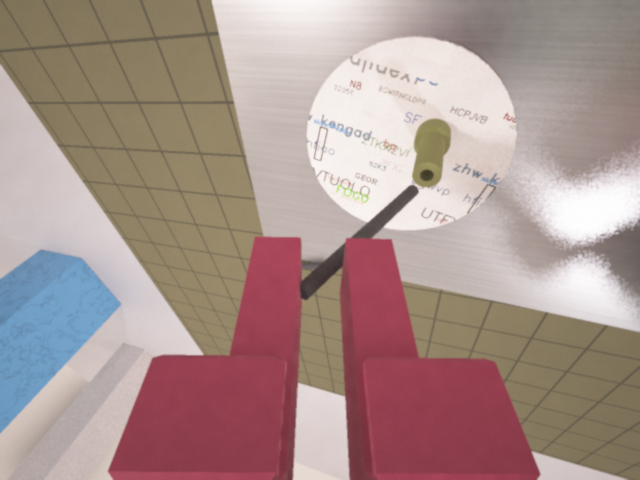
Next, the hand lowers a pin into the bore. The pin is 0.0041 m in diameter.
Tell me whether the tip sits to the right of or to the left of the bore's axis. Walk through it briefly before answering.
Tip at [413, 190], bore at [426, 175]
Gap along the axis ≈ 7.0 mm
Pushed straight in, it lands at [415, 179]
Its miss has a component of 10.6 px to the left
Scale that way ≈ 3.04 px/mm
Offset = 10.6 / 3.04 = 3.5 mm
Answer: left
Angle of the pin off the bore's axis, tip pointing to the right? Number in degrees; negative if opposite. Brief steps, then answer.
Tip at [413, 190]
50 mm back along its center line: [315, 279]
If it were straight, that would be at [387, 313]
The difference has a component of 77.6 px to the left
At about 4.34 px/mm, that's 77.6 / 4.34 = 17.9 mm
Its rear end leans asin(17.9 / 50) = 21° that way, so its tip points to the right
Answer: 21
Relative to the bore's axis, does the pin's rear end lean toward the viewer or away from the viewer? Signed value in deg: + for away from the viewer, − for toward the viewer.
-3
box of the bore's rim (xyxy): [419, 169, 433, 181]
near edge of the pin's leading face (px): [414, 184]
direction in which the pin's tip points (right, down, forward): [0.63, -0.52, 0.57]
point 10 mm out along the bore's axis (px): [424, 191]
